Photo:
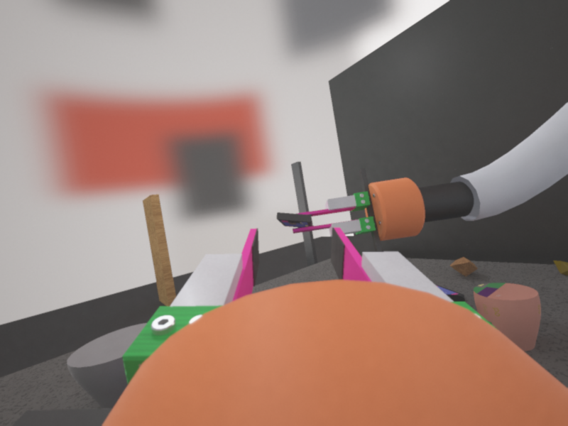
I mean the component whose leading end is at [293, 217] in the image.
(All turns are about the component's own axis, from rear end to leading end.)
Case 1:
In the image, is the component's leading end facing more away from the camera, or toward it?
toward

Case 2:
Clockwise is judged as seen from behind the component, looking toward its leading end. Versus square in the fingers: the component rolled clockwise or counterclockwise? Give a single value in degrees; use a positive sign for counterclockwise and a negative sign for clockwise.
14.0
